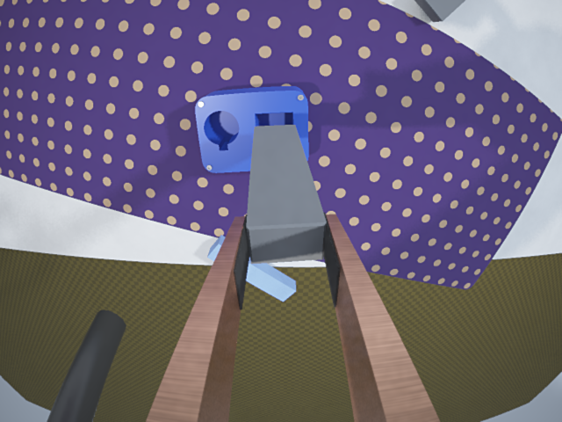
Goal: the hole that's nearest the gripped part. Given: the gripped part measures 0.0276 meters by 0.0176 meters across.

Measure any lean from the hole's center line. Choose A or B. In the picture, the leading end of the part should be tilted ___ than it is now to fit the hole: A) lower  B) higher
A

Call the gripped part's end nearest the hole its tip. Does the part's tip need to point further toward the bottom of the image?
Yes

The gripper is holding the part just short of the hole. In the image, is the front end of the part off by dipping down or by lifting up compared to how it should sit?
up

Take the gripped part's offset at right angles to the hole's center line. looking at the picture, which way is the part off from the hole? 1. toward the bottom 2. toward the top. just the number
1

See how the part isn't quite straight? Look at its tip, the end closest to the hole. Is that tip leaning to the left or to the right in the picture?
Left
